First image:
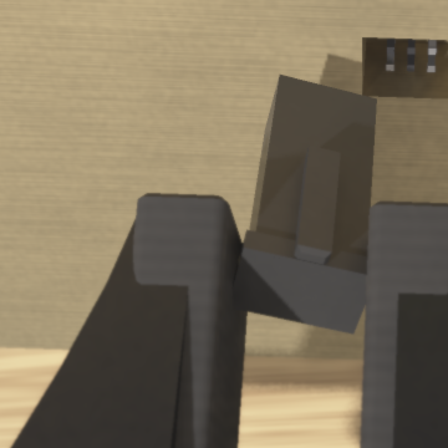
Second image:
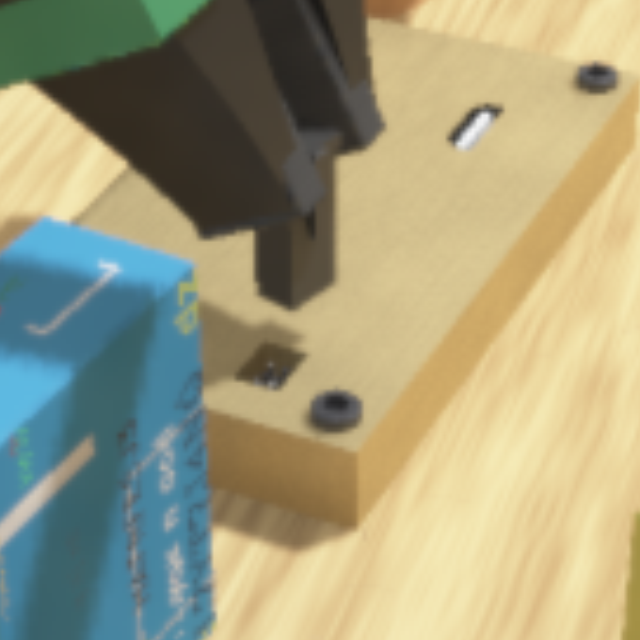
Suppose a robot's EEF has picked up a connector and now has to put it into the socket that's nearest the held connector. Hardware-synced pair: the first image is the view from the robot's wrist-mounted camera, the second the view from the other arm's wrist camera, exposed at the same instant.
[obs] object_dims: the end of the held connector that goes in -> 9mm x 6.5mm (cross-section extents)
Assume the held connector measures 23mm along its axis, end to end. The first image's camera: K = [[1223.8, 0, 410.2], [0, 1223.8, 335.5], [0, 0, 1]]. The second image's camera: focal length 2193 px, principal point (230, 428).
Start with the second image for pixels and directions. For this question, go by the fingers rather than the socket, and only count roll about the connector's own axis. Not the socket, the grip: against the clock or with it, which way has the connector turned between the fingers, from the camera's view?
with
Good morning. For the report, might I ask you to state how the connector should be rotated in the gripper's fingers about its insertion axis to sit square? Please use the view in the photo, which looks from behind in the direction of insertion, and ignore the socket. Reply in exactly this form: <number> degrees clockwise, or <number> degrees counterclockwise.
15 degrees counterclockwise
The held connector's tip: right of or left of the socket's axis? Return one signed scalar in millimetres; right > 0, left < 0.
+4
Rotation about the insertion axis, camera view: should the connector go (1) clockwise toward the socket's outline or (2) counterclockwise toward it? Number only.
2
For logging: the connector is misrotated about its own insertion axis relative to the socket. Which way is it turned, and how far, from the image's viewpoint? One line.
clockwise 15 degrees
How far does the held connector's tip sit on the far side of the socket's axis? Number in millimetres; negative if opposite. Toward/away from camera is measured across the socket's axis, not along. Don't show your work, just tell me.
+7
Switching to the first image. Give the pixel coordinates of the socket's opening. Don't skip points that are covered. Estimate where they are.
(410, 68)
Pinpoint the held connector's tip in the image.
(320, 112)
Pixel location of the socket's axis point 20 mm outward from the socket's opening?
(406, 210)
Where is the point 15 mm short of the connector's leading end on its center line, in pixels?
(308, 223)
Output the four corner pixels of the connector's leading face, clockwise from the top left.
(279, 72), (377, 96), (358, 150), (265, 127)
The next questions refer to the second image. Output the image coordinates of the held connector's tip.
(296, 290)
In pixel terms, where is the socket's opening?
(271, 366)
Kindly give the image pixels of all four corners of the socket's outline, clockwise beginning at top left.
(264, 341), (309, 353), (278, 391), (232, 378)
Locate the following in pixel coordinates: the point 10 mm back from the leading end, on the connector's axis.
(295, 227)
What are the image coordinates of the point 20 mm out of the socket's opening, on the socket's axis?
(267, 238)
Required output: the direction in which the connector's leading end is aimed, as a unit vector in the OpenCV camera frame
[0.04, 0.79, 0.62]
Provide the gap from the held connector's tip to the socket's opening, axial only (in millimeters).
7
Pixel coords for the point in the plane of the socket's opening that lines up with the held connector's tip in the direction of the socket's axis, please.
(297, 333)
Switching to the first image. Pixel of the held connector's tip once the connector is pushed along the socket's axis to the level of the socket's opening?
(325, 67)
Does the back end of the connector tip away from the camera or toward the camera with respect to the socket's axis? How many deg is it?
0°
